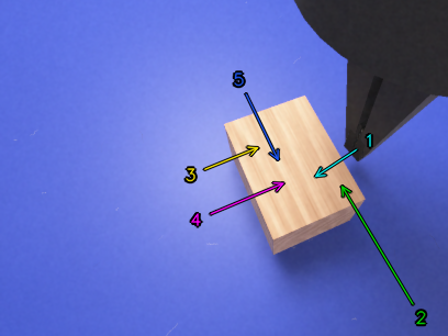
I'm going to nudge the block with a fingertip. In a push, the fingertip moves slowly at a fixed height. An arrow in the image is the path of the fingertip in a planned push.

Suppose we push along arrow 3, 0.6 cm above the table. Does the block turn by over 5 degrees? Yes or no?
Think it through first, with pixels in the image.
The push goes from [204, 169] to [257, 147].
In the image, it goes mostly right.
The center of mass is at [289, 174]. Projected to the push's height, it's at [288, 182].
The push's line passes above the center of mass.
Pushing right, above the center of mass, turns it clockwise.
Answer: Yes
